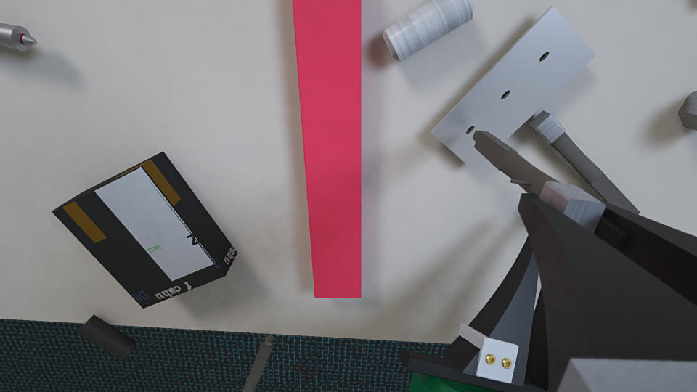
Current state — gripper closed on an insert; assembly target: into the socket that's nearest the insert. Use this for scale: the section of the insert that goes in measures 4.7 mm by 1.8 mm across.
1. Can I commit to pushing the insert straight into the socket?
No. Tilt the insert's back end 2° right and 4° down in the image, pivoting on its tip. Twist it 31° clockwise, as seen from its back end. Then slide it straight in.
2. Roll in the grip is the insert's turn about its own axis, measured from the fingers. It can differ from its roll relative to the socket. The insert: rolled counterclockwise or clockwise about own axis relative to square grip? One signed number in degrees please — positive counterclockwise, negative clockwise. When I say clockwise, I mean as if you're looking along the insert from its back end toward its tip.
-7
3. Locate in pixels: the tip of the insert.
[475, 135]
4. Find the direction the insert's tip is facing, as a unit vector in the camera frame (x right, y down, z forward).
[0.06, -0.37, 0.93]
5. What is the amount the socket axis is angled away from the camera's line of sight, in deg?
23
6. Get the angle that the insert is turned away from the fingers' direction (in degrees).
5
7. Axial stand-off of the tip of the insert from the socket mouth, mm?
8.7 mm
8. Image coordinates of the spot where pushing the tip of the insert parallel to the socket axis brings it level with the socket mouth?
[470, 129]
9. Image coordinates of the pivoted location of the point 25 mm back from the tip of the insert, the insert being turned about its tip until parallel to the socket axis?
[494, 152]
